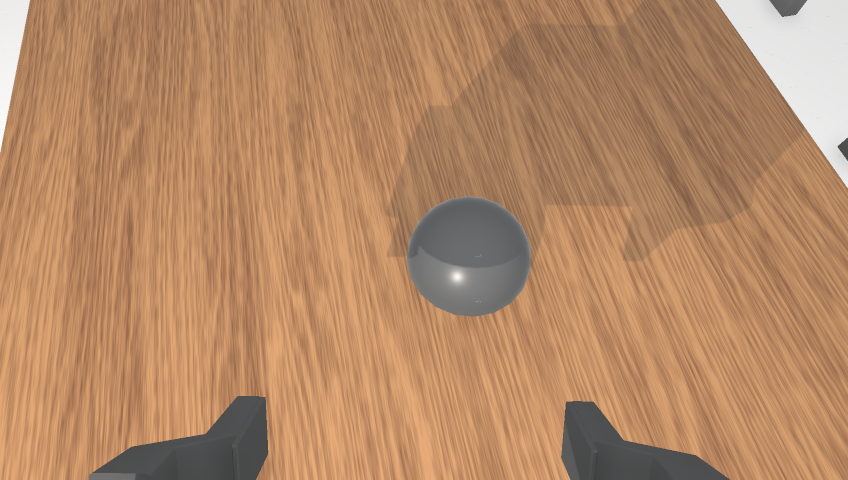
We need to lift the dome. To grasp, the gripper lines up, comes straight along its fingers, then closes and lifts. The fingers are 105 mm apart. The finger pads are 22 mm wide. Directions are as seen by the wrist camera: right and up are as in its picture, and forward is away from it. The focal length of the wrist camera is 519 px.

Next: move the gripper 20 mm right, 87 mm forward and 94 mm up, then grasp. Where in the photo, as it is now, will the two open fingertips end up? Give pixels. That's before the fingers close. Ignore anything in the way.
[355, 186] and [556, 190]

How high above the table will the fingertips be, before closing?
31 mm

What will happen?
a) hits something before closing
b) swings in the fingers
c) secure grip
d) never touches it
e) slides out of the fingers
e

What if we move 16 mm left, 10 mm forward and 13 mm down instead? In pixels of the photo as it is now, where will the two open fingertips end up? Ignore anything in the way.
[234, 450] and [514, 454]

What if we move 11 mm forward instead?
[276, 414] and [555, 419]
